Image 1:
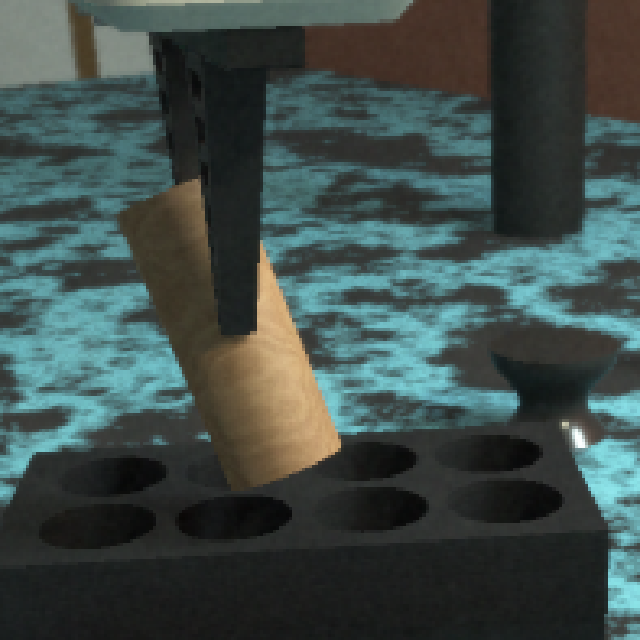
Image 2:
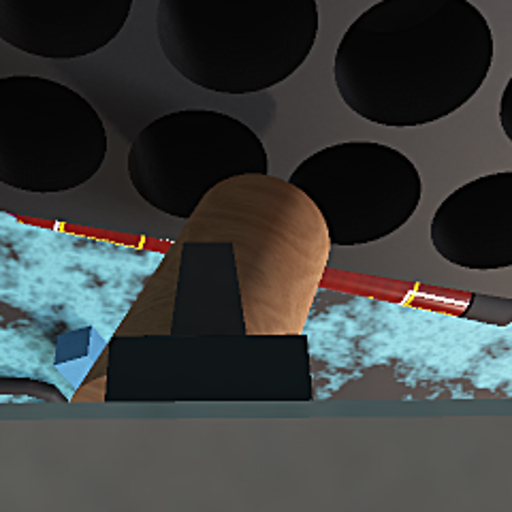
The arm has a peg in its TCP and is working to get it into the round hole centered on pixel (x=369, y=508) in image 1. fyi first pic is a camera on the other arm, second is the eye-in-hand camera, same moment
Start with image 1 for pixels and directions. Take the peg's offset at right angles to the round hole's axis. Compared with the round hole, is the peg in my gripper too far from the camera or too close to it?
It's too close to the camera.
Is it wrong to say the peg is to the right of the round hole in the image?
Yes
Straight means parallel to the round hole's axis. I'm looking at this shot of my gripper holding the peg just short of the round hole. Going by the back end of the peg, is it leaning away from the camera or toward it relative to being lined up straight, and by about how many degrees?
Away from the camera, 12°
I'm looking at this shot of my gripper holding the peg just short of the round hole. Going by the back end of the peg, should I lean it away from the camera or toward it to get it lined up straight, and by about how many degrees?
Toward the camera, 12°
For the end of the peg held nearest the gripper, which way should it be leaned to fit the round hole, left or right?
right
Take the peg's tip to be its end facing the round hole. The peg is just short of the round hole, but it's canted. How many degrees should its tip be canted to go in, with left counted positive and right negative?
+18°
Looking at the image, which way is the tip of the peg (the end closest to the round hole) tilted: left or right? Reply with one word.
right
